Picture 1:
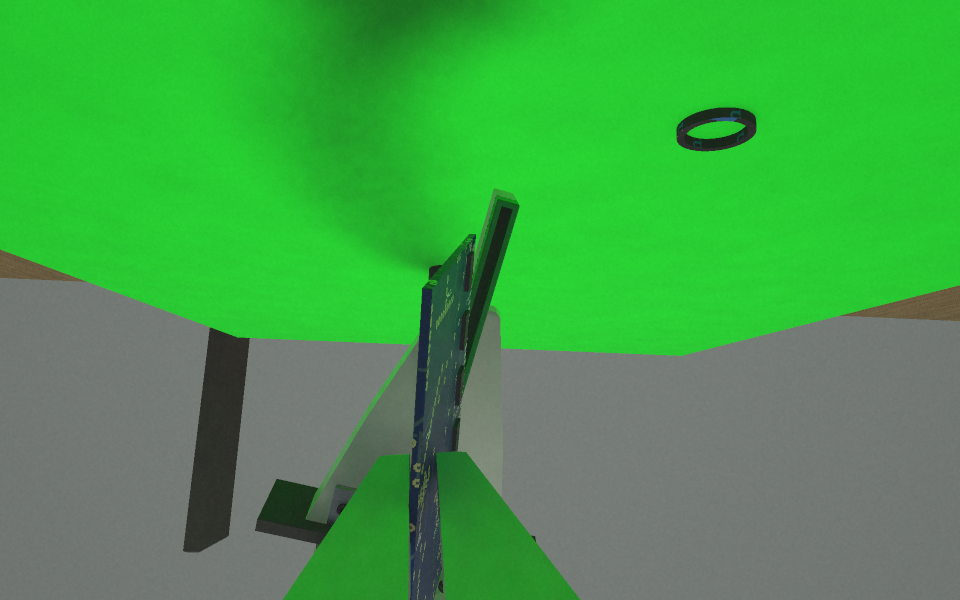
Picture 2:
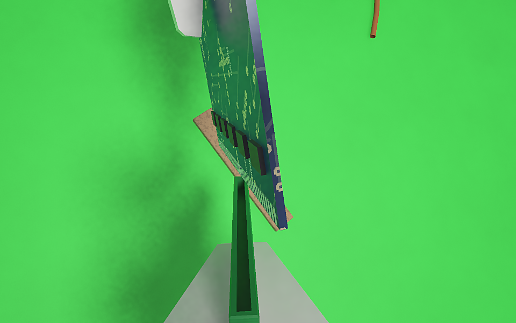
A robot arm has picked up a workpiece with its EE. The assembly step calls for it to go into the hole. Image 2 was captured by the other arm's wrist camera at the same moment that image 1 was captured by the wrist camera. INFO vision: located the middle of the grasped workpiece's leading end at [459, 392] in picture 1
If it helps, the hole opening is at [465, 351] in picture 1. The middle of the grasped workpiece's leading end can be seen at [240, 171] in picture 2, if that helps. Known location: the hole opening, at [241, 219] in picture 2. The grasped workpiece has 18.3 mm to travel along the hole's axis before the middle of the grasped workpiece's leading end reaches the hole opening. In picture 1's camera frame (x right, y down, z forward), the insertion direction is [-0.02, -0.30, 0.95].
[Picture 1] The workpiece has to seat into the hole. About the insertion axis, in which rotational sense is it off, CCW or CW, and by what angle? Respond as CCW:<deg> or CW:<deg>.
CCW:11
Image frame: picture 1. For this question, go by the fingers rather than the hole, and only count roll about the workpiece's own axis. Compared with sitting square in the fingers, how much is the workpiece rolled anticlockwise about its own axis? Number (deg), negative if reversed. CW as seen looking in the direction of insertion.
-5
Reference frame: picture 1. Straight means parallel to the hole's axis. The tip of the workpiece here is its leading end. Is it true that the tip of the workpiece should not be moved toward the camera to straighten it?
No
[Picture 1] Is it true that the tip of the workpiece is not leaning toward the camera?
Yes
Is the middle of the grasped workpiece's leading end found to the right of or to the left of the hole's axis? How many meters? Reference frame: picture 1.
left, 0.001 m
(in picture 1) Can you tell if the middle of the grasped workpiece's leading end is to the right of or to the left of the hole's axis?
left
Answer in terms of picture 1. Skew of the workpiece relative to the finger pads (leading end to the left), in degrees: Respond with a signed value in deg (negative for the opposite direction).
-12
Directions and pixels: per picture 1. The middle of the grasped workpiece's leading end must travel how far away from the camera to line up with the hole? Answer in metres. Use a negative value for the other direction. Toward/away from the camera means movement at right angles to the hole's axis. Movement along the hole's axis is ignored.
-0.004
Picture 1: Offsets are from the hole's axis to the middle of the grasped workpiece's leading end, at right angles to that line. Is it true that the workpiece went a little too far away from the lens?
Yes
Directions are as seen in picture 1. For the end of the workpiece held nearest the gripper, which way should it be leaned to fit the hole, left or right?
right
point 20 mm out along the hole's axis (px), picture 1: [464, 380]
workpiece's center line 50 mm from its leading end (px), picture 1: [420, 500]
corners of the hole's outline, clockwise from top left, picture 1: [501, 208], [512, 211], [433, 475], [423, 472]
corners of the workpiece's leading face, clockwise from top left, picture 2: [219, 146], [223, 146], [284, 224], [276, 226]
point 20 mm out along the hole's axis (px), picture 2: [240, 161]
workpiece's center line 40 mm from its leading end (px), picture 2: [215, 32]
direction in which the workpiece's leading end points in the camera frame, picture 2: [0.15, 0.95, 0.27]
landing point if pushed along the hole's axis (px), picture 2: [241, 225]
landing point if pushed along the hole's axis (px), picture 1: [460, 364]
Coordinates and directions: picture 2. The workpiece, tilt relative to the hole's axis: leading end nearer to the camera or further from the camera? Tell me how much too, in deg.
nearer, 1°
